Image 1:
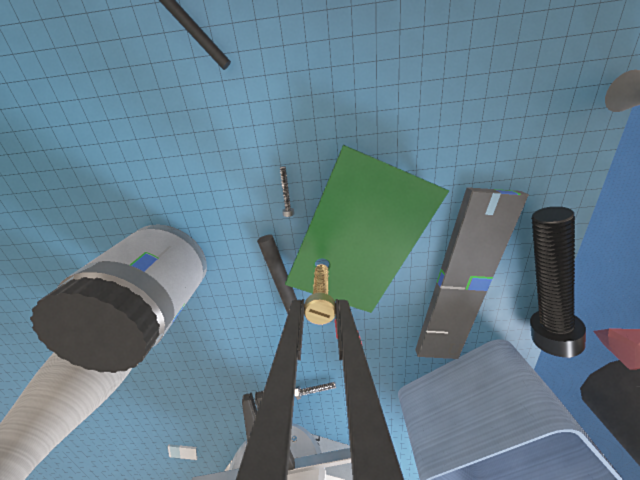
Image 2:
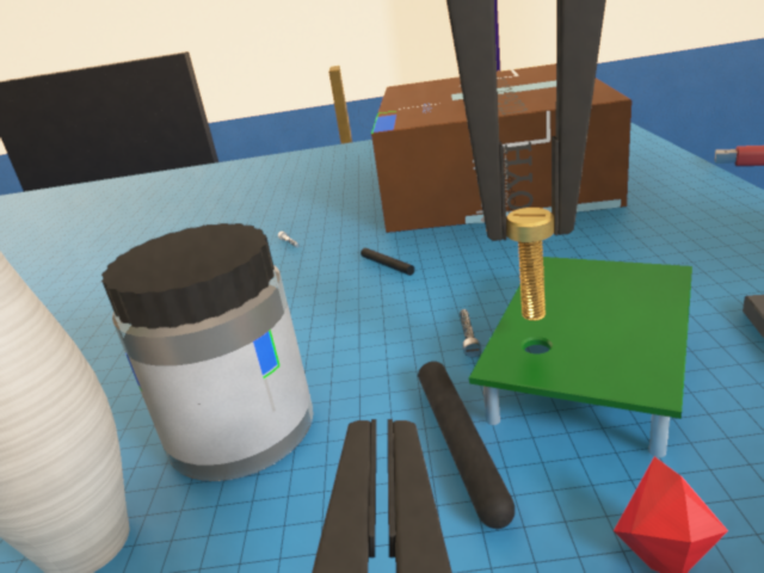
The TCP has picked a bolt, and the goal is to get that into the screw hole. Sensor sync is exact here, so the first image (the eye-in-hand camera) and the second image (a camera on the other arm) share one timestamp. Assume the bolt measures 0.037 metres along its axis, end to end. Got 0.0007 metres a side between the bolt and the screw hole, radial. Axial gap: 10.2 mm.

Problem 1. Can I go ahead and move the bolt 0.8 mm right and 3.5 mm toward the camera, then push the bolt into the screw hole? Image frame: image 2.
Yes. It's already straight, so go ahead.
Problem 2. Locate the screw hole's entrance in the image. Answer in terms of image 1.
[322, 265]
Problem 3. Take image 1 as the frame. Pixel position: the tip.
[321, 269]
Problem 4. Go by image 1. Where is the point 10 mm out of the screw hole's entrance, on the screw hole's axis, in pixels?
[322, 274]
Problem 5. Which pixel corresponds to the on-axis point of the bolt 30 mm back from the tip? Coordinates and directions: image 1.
[320, 303]
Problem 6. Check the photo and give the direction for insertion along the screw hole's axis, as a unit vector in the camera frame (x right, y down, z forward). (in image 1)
[0.01, -0.45, 0.89]
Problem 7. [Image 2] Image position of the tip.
[533, 315]
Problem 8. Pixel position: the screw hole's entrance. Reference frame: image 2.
[536, 345]
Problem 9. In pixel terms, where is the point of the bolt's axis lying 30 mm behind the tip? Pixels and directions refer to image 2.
[529, 236]
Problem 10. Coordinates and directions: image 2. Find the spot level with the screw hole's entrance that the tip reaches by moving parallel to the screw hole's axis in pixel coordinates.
[534, 339]
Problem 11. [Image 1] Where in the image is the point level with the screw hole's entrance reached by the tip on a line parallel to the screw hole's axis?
[321, 260]
